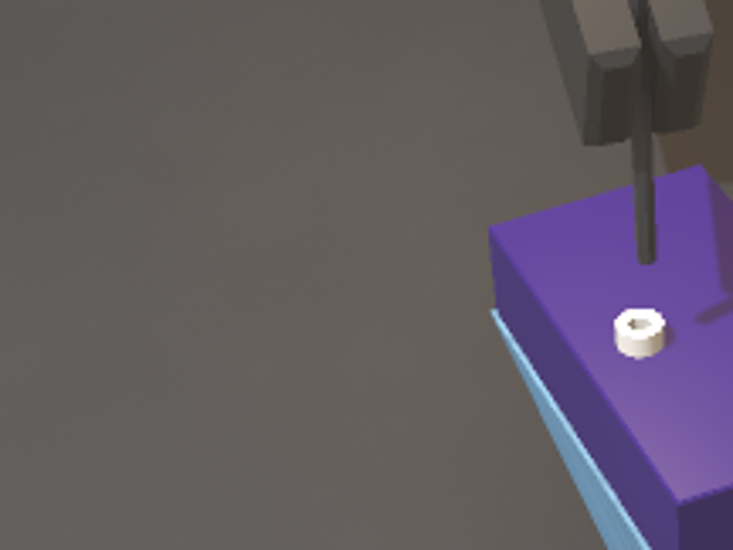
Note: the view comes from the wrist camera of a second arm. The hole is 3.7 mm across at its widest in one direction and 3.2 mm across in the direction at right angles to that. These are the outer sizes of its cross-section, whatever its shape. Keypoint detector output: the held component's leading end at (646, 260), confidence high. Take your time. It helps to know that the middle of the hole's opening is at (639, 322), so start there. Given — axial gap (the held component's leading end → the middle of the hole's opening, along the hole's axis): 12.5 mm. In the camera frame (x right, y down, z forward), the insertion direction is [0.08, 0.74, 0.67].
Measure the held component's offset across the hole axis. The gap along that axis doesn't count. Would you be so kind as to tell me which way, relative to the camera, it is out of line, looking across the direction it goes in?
Toward the camera

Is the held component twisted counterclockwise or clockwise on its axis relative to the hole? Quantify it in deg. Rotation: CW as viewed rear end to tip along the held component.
Can't tell exactly from this view: probably between 35 degrees clockwise and 26 degrees counterclockwise. I'd look again from closer, or from another side.

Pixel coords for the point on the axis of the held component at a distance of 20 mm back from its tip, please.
(641, 144)

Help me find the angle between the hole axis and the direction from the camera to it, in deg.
52

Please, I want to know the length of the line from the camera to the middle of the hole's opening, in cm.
30.7 cm

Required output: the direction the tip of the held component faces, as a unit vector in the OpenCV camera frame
[0.08, 0.74, 0.67]

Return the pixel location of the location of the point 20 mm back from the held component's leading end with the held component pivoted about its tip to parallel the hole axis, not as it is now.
(641, 144)

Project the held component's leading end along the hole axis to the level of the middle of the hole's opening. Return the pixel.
(649, 327)
